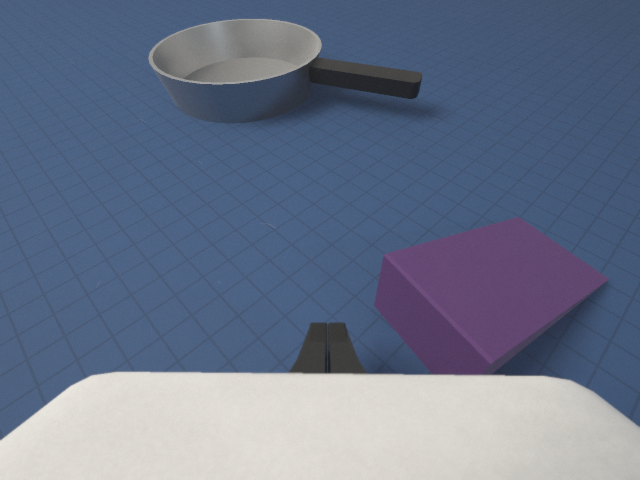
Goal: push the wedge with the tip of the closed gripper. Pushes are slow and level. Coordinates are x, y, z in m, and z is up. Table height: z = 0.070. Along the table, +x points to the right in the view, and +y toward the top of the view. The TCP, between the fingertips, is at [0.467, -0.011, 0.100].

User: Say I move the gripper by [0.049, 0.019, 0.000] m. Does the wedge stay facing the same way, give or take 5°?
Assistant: Yes.

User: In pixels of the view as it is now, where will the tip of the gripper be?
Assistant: [434, 294]

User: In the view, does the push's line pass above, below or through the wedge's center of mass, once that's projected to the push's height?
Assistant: Through it

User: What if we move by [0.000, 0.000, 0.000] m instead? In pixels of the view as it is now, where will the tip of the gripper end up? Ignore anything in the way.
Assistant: [327, 334]

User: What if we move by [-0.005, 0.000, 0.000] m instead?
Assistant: [315, 334]

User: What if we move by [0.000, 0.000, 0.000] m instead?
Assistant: [328, 334]

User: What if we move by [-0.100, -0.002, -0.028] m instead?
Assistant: [119, 366]

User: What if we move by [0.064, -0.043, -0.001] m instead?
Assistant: [520, 454]
